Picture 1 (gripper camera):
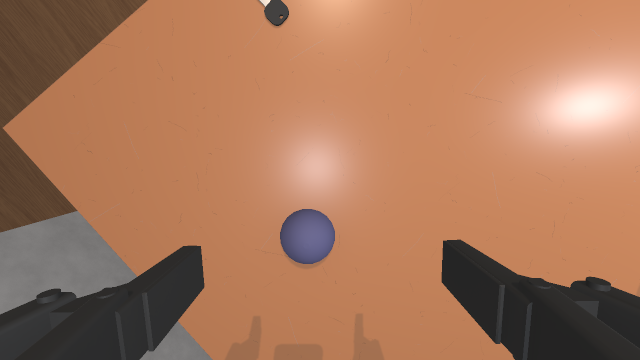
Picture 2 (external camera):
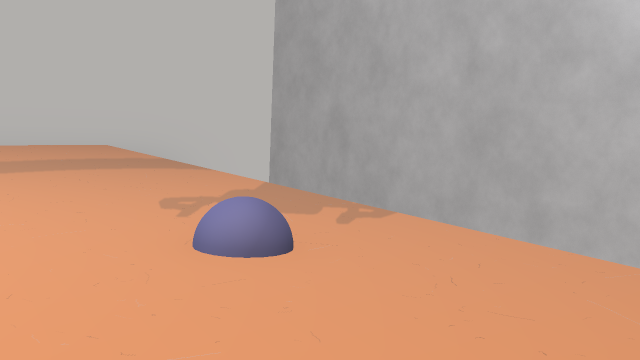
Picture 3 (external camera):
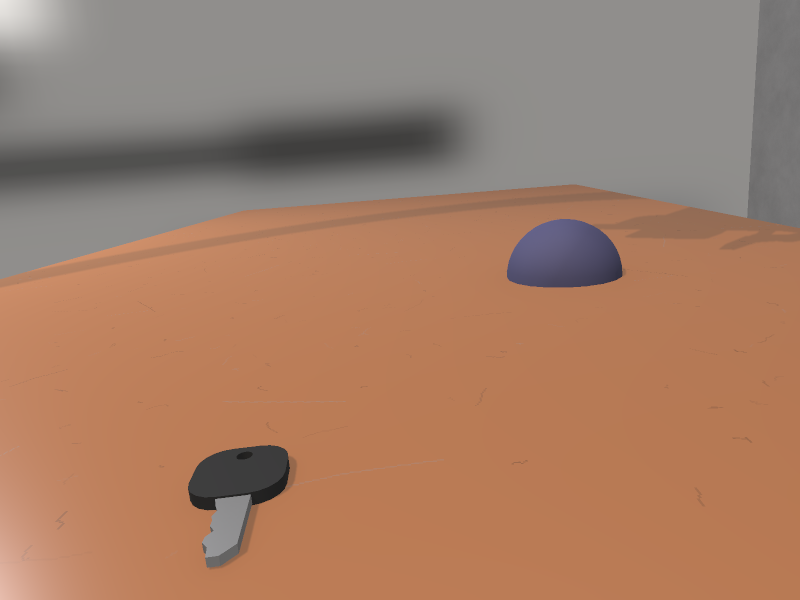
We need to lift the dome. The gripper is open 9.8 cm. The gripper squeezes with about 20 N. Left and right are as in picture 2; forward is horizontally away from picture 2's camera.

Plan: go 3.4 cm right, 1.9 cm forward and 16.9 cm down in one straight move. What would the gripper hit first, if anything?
Nothing
